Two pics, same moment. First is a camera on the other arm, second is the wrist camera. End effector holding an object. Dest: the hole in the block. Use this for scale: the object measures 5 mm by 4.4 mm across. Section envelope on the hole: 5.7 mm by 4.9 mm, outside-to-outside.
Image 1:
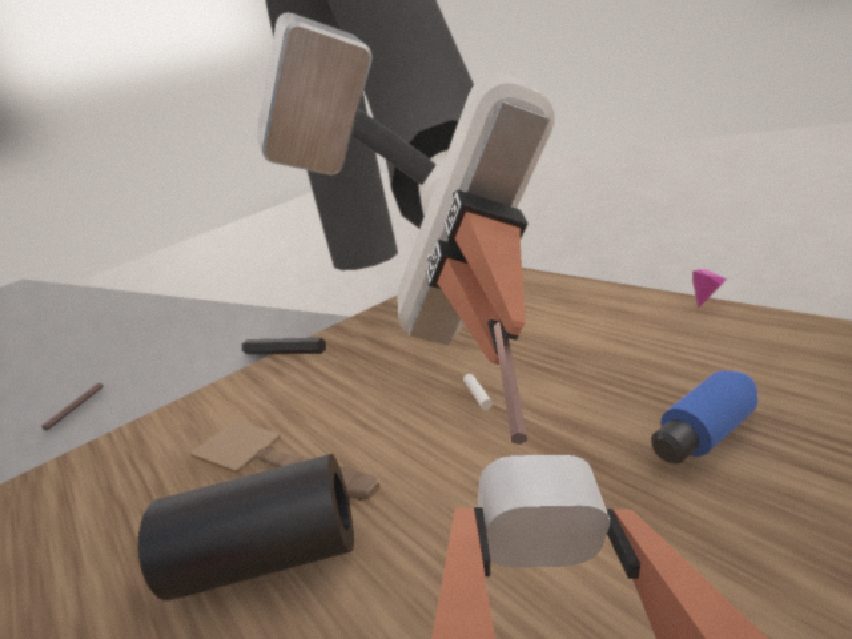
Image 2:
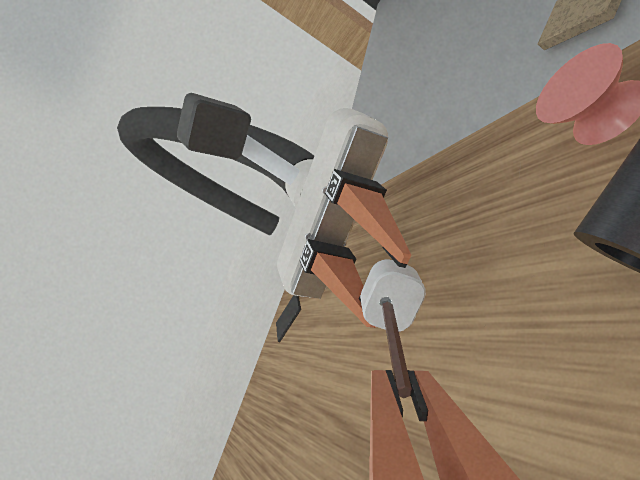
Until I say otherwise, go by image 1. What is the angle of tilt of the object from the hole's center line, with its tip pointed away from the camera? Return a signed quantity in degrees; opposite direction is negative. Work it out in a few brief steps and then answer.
Tip at (519, 439)
50 mm back along its center line: (501, 332)
If it were straight, that would be at (493, 334)
The difference has a component of 0.3 px toward the camera
At about 2.28 px/mm, that's 0.3 / 2.28 = 0.1 mm
Its rear end leans asin(0.1 / 50) = 0° that way
Answer: 0
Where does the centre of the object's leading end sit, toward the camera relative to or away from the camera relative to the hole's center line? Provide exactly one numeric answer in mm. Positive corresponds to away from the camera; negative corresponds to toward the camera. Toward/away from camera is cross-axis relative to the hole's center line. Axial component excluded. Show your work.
Image 1: tip at (519, 439), hole at (537, 474)
Image 2: tip at (387, 306), hole at (385, 302)
Let g be the gap along the axis, d the offset away from image 1's camera, and s the offset to the right in image 1
s ≈ -2.5 mm
In image 1 it looks 10.2 mm out along the axis: 0.78 g - 0.62 d - 0.01 s = 10.2
In image 2 it looks 1.7 mm out along the axis: 0.48 g + 0.7 d + 0.53 s = 1.7
Solving: g = 10.7 mm, d = -3.0 mm
Answer: -3.0
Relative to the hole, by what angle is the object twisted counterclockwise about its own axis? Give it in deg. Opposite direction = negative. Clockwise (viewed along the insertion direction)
+18
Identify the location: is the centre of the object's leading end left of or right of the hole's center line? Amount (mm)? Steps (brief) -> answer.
Tip at (519, 439), hole at (537, 474)
Gap along the axis ≈ 10.7 mm
Pushed straight in, it lands at (526, 469)
Its miss has a component of 9.7 px left
Scale that way ≈ 3.86 px/mm
Offset = 9.7 / 3.86 = 2.5 mm
Answer: left, 2.5 mm
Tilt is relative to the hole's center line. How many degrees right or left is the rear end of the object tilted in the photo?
3° right.
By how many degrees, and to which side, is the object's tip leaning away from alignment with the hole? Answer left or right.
3 degrees, left
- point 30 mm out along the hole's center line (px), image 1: (517, 397)
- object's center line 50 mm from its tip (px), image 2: (402, 385)
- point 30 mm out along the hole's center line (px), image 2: (395, 337)
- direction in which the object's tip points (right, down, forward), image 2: [0.06, -0.38, 0.92]
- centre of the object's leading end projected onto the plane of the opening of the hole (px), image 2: (384, 295)
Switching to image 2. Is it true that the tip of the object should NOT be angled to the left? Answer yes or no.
no
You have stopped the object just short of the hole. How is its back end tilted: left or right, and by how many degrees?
Left, 2°
